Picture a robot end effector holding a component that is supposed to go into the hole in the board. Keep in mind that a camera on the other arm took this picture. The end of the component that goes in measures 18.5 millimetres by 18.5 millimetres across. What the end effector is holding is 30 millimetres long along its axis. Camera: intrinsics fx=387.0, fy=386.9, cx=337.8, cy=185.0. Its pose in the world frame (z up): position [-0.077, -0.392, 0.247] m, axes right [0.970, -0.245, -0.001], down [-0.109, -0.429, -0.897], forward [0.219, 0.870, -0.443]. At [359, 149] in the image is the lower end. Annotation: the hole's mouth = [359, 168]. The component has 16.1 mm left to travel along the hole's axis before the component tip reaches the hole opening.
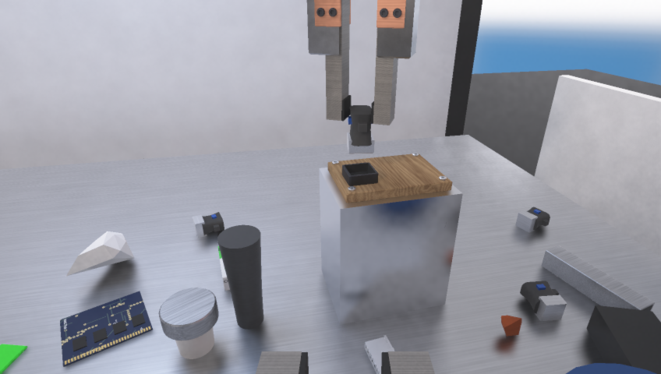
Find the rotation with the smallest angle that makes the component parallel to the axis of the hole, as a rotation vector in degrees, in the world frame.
[0, 0, 0]
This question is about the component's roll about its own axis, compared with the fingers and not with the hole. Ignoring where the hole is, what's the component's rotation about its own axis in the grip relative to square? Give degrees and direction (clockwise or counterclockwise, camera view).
21° counterclockwise
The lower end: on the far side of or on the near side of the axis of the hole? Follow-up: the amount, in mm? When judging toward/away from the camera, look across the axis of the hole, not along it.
Far side, 0.1 mm
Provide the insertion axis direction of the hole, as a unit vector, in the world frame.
[0.00, 0.00, -1.00]
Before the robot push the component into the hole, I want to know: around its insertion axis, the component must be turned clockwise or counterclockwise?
Counterclockwise
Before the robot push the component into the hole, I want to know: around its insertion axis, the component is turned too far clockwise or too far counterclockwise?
Too far clockwise
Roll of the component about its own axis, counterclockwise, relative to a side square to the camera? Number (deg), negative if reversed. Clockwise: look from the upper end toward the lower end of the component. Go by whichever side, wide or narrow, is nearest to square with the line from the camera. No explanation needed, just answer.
7
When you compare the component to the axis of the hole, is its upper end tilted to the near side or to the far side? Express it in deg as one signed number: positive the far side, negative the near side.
0
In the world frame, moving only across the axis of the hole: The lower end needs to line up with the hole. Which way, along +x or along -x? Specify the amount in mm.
+x, 0.2 mm
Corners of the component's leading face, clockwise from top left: [347, 145], [370, 144], [373, 153], [349, 153]
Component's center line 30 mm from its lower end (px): [360, 109]
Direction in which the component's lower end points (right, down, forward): [0.00, 0.90, 0.44]
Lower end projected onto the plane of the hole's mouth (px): [359, 168]
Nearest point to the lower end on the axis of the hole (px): [360, 149]
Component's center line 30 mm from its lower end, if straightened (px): [360, 109]
